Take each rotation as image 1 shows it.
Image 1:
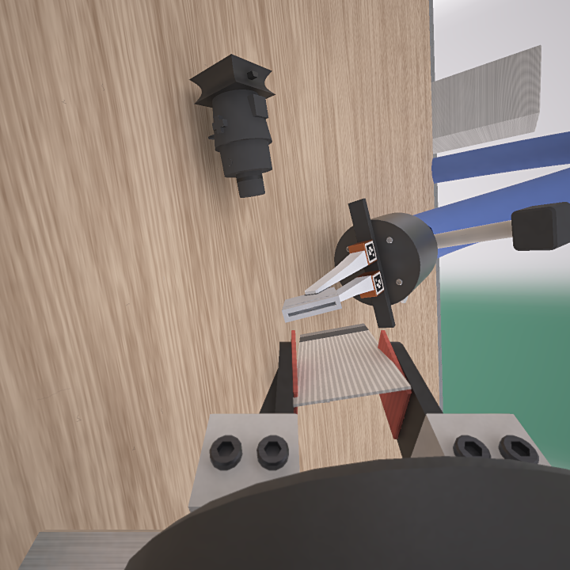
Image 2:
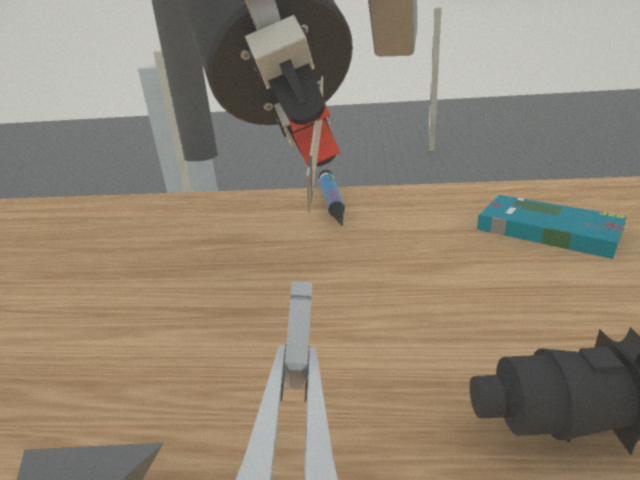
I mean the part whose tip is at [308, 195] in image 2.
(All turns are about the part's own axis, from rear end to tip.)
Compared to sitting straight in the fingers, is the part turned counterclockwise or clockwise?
Counterclockwise
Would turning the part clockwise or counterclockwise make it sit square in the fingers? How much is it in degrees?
Clockwise, 11.6 degrees
